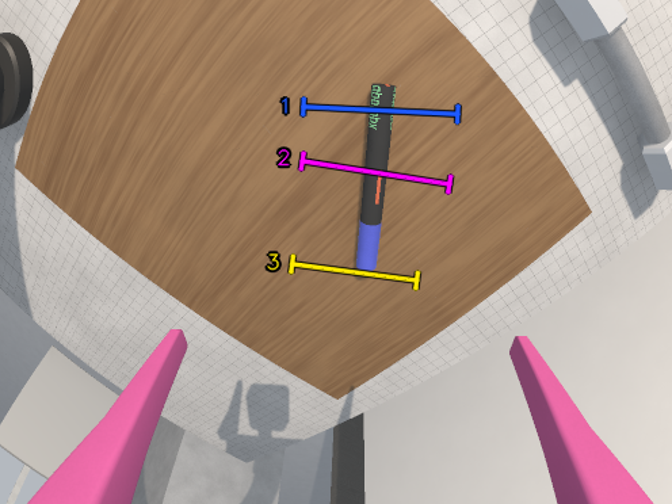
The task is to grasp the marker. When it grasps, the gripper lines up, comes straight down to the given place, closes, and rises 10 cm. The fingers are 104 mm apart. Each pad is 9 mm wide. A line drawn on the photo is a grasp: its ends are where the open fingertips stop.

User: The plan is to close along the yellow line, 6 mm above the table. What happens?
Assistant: The fingers miss it, and close on air.
